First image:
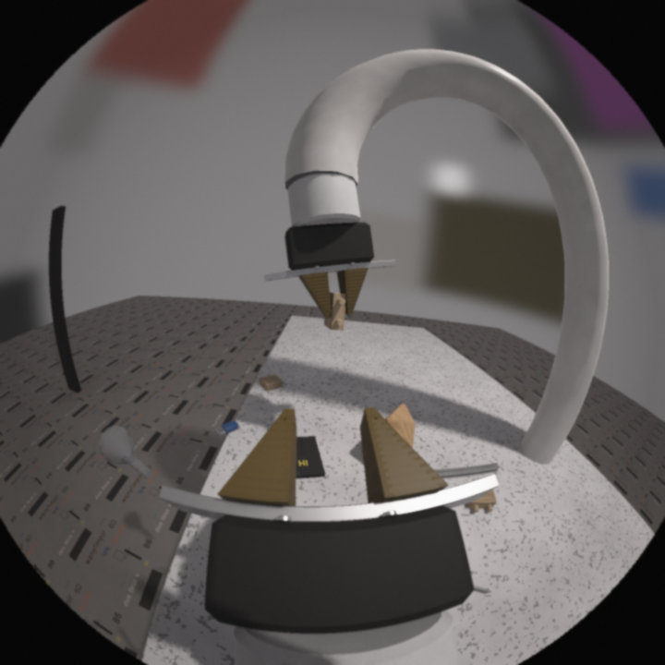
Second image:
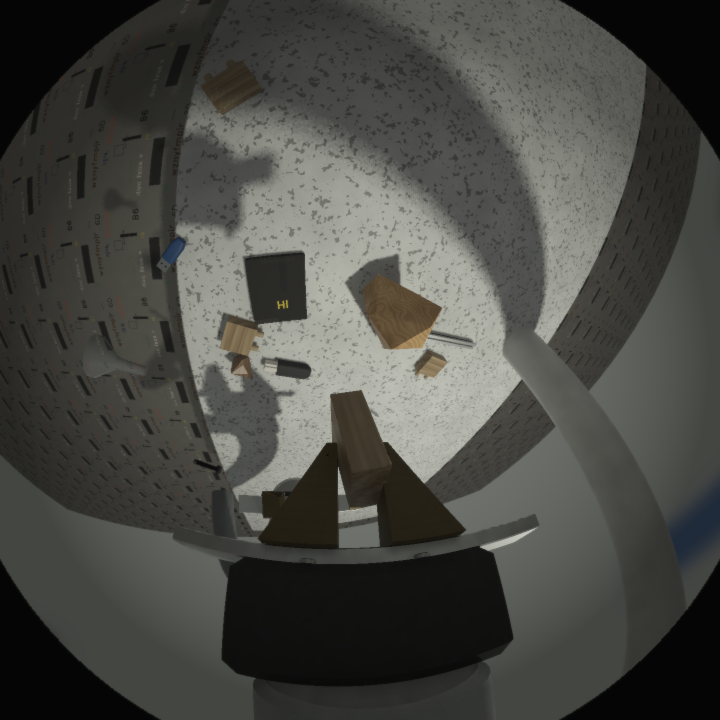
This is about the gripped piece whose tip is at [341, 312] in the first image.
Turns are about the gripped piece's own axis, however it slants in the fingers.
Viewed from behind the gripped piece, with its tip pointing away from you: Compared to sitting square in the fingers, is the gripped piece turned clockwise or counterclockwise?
counterclockwise
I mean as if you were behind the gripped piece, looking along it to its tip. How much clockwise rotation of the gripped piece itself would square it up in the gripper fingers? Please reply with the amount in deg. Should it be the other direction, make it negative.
+12
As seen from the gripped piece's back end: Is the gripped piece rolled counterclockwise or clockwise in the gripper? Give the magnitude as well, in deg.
12° counterclockwise
